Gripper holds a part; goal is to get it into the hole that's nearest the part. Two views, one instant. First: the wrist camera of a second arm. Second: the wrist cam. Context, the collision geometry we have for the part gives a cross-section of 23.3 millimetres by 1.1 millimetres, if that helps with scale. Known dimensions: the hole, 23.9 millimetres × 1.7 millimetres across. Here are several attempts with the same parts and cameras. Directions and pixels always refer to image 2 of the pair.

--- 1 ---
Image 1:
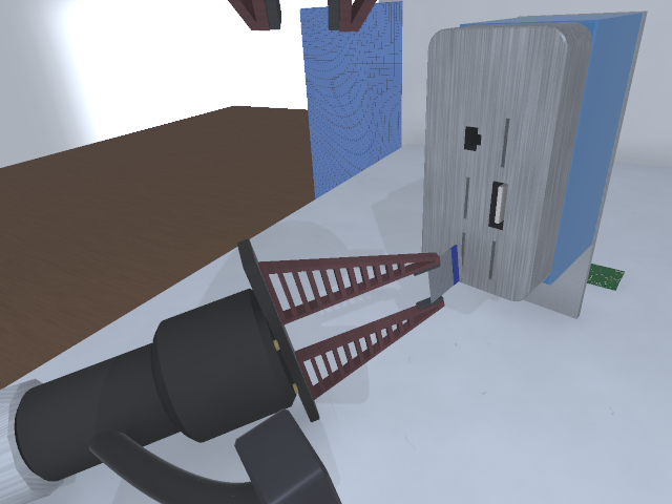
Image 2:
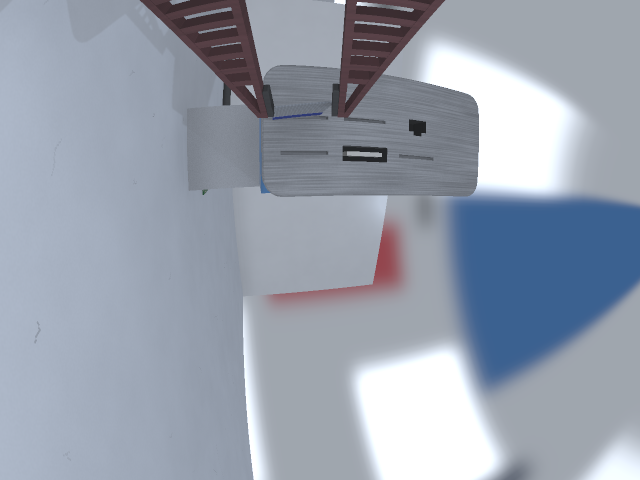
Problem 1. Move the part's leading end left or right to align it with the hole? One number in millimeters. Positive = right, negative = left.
5
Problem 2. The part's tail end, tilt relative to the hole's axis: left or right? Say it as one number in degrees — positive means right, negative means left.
-1.9
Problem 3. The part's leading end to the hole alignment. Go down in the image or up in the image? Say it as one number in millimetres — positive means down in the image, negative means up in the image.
-1
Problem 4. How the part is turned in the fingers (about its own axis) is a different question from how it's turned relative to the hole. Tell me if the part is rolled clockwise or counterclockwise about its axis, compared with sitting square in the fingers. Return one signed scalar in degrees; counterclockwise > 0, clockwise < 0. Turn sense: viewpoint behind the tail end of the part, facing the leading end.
7.3
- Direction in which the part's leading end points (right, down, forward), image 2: [-0.19, -0.27, 0.94]

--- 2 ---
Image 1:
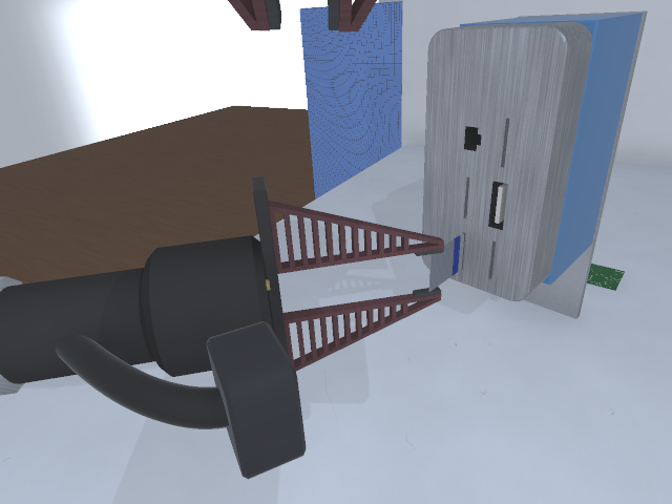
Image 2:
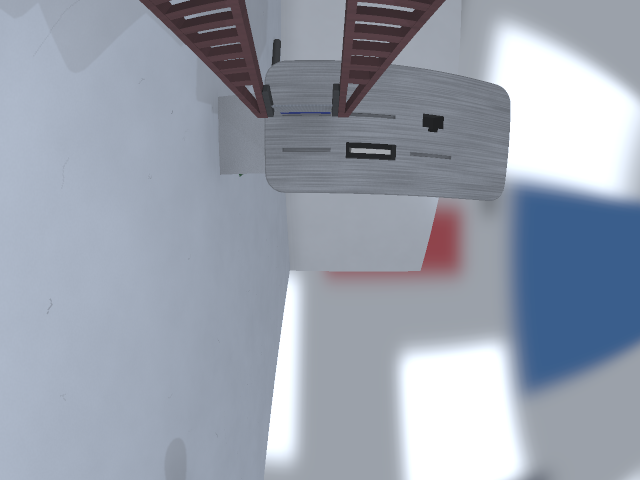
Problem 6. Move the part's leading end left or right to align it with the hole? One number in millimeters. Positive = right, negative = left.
0
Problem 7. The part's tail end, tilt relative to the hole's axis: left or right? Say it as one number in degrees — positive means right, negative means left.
0.0
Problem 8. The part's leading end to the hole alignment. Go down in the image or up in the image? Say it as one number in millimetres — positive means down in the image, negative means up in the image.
0
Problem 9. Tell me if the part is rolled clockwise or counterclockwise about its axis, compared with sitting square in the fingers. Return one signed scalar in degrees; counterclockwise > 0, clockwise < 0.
0.0
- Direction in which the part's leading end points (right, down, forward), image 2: [0.01, -0.35, 0.94]

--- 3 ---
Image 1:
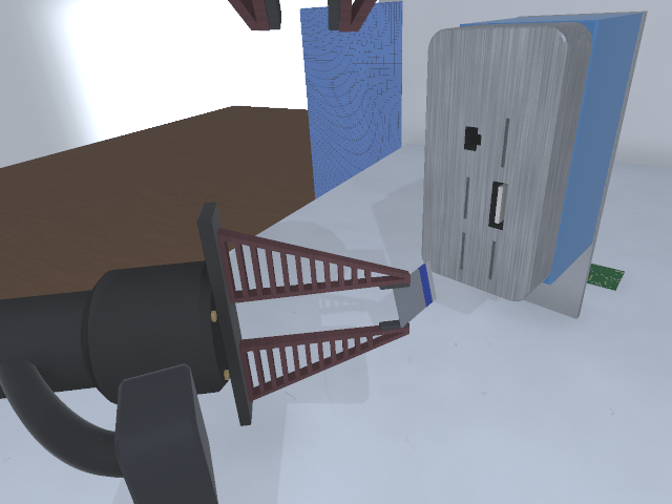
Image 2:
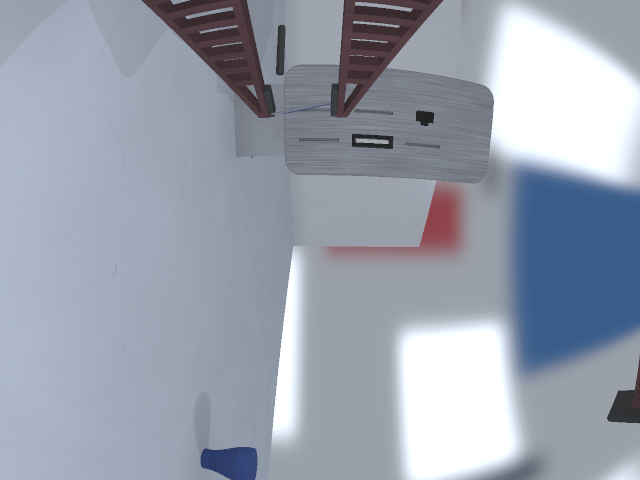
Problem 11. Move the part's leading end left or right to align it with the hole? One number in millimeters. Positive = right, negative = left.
5
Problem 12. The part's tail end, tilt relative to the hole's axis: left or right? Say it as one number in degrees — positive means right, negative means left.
-2.3
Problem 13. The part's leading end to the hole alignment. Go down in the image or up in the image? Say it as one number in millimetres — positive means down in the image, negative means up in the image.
0
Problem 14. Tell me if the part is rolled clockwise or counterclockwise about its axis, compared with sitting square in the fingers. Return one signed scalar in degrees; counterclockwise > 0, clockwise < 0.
11.9
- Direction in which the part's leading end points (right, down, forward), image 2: [0.05, -0.45, 0.89]

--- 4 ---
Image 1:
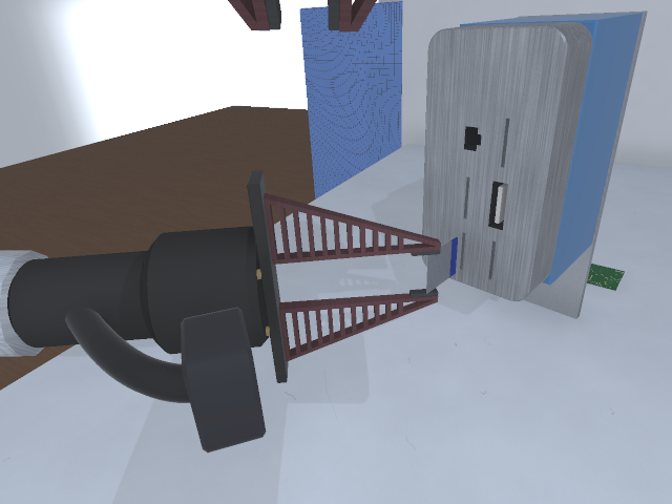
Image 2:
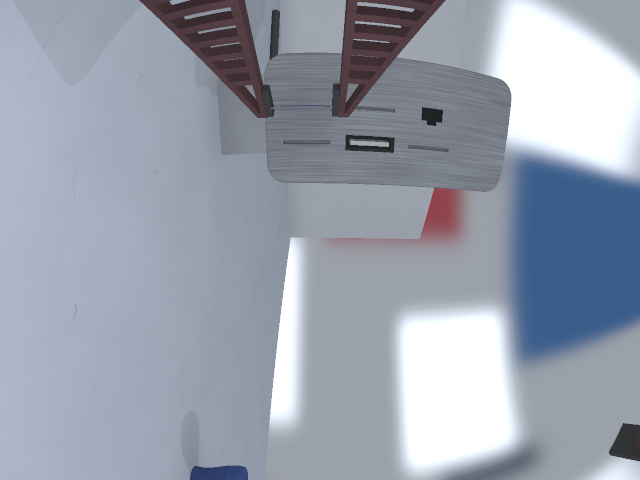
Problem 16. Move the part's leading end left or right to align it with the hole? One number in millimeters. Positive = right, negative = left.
0
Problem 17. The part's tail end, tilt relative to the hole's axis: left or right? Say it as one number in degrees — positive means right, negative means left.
-0.1
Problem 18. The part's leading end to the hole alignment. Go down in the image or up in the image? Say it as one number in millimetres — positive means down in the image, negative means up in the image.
0
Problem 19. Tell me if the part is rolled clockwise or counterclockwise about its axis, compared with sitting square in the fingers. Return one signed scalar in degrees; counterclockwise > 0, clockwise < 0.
0.0
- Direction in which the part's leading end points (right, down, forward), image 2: [0.01, -0.47, 0.88]

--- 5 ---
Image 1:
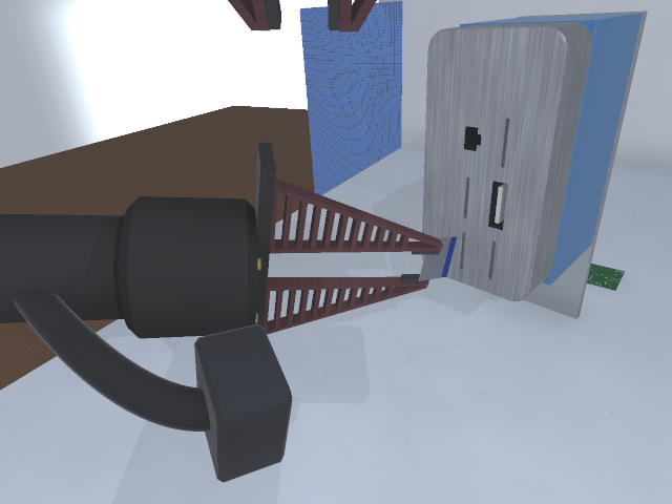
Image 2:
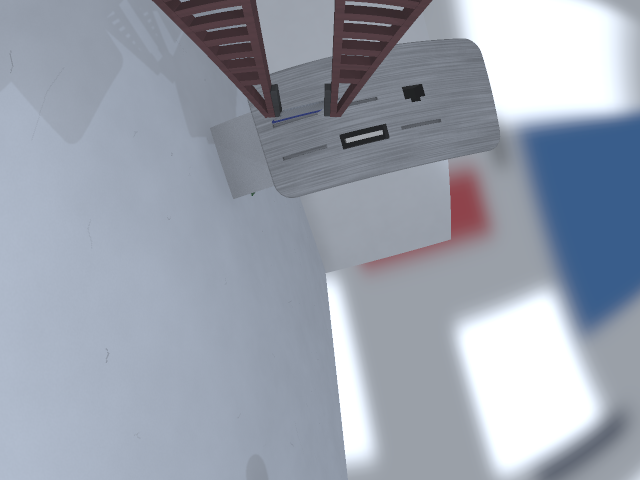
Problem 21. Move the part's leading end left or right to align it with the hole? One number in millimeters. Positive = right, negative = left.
0
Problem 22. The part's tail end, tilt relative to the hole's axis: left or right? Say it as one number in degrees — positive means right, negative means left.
18.9
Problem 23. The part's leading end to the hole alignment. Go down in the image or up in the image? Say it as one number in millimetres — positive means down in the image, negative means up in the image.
0
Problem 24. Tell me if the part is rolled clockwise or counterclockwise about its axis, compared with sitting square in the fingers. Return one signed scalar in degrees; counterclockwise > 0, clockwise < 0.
16.8
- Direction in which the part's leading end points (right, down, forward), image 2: [-0.32, -0.25, 0.92]
